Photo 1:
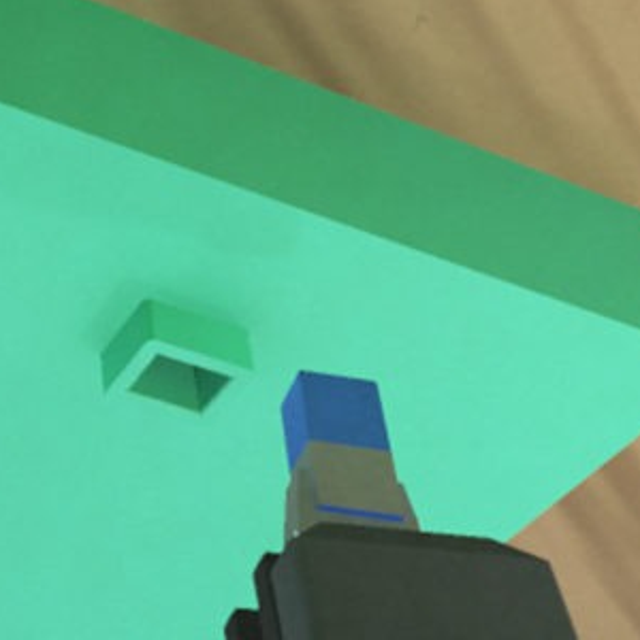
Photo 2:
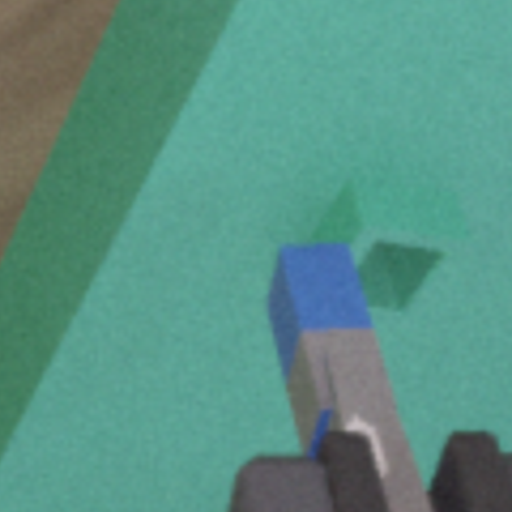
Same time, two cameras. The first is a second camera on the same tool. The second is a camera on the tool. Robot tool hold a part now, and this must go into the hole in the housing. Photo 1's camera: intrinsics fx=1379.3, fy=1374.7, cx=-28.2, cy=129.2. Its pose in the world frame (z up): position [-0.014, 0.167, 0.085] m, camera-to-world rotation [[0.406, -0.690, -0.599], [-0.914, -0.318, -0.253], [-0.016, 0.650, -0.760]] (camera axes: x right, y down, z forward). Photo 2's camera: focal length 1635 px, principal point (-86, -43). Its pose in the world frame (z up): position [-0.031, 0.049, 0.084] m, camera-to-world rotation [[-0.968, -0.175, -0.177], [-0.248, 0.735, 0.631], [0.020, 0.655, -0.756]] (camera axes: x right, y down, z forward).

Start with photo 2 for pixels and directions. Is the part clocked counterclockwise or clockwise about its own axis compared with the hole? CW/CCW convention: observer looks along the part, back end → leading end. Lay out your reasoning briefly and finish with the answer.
Across its leading end, its midline runs from (271, 273) to (339, 270)
Matched to the hole, that would run from (274, 268) to (336, 276)
So it's rolled about 14° counterclockwise
So: Counterclockwise

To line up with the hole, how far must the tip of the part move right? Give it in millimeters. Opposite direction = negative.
4.6

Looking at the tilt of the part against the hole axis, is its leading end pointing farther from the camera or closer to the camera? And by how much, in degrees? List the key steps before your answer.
Leading end at (305, 272)
10 mm back along its center line: (347, 428)
If it were straight, that would be at (343, 424)
The difference has a component of 4.2 px farther from the camera
At about 10.57 px/mm, that's 4.2 / 10.57 = 0.4 mm
Its back end leans asin(0.4 / 10) = 2° that way, so its leading end points closer to the camera
So: 2° closer

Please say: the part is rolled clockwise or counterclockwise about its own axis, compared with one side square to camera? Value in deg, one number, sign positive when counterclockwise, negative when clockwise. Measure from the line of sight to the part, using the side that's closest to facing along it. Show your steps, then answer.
Across its leading end, its midline runs from (271, 273) to (339, 270)
Square to the camera, that would run from (271, 279) to (339, 264)
So it's rolled about 18° clockwise
So: -18

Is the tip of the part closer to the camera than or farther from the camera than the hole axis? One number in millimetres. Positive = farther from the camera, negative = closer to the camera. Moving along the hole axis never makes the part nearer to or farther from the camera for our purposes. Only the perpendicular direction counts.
-9.8

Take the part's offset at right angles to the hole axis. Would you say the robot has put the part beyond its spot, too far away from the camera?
No
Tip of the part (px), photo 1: (327, 391)
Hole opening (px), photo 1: (179, 385)
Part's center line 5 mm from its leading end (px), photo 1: (338, 453)
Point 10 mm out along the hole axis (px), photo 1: (193, 501)
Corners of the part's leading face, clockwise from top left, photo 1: (297, 368), (376, 380), (356, 414), (279, 403)
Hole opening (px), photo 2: (389, 279)
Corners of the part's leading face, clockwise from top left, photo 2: (278, 244), (347, 241), (331, 299), (264, 301)
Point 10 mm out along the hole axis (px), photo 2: (430, 417)
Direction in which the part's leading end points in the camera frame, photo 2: [-0.05, -0.68, 0.73]
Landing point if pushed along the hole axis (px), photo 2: (287, 199)
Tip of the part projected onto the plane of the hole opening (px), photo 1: (313, 331)

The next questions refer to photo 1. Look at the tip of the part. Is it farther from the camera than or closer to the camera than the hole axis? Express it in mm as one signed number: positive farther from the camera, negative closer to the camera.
-3.9

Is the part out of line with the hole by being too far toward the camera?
Yes

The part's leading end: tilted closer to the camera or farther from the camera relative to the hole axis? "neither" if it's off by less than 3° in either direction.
neither

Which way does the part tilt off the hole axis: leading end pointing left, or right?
Right

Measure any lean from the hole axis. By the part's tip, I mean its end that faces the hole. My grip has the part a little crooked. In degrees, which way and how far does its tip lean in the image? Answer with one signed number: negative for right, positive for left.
-2°
